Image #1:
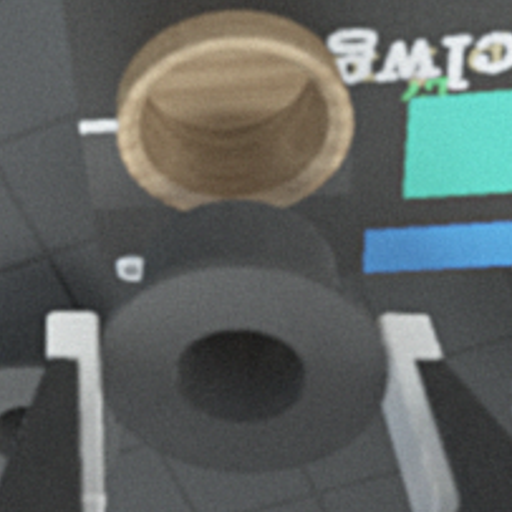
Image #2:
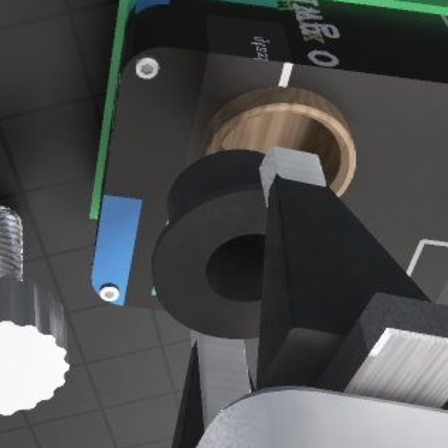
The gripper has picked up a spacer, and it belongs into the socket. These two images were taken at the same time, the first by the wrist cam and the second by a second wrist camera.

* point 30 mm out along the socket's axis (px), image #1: [252, 281]
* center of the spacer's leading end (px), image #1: [237, 275]
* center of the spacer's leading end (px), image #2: [231, 203]
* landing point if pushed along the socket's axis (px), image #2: [226, 155]
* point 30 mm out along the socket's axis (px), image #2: [297, 259]
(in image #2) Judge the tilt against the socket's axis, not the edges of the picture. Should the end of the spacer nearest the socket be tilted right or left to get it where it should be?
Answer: right
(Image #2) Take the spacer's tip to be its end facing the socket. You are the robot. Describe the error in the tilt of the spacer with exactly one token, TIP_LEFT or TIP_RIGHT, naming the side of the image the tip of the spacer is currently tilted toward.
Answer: TIP_LEFT
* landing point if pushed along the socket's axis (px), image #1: [228, 196]
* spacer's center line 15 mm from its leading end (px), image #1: [239, 348]
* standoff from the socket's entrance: 16.9 mm
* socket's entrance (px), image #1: [234, 134]
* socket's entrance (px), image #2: [279, 166]
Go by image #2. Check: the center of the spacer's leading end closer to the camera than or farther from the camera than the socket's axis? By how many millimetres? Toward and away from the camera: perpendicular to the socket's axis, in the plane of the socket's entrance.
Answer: 5.3 mm closer
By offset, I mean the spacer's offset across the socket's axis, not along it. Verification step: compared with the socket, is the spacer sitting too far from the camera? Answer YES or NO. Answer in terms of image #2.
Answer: NO
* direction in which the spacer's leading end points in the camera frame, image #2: [-0.04, -0.48, 0.88]
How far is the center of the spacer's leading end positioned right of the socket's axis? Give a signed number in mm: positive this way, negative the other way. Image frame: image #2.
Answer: -11.5
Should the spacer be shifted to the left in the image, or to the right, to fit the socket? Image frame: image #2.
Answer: It should be shifted to the right.
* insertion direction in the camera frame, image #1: [0.06, -0.60, 0.80]
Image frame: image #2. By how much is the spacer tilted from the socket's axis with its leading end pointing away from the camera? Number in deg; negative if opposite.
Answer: 2
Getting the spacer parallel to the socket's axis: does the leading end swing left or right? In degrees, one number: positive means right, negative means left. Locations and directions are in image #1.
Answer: -3
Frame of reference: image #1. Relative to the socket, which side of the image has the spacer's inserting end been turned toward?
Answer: Right
